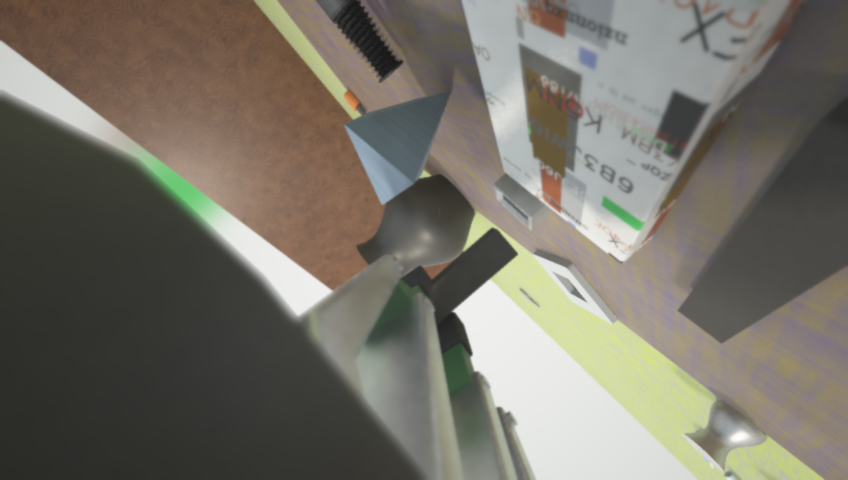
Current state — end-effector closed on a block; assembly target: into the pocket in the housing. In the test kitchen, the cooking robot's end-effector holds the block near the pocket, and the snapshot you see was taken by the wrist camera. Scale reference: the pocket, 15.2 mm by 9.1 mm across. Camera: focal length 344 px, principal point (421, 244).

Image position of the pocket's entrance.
(512, 207)

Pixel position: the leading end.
(505, 240)

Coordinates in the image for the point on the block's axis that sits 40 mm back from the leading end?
(434, 302)

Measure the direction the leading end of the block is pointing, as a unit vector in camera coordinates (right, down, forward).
[0.75, -0.66, -0.06]

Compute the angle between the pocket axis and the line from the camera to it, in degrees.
76°

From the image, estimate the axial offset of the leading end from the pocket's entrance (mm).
11 mm

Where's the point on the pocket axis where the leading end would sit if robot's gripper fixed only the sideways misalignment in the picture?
(492, 226)

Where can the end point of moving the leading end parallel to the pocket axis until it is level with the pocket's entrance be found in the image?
(525, 221)

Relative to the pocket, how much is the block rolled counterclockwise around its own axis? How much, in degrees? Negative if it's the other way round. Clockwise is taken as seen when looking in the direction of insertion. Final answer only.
-33

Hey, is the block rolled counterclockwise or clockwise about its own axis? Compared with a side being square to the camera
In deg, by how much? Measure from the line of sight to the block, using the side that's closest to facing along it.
clockwise, 17°
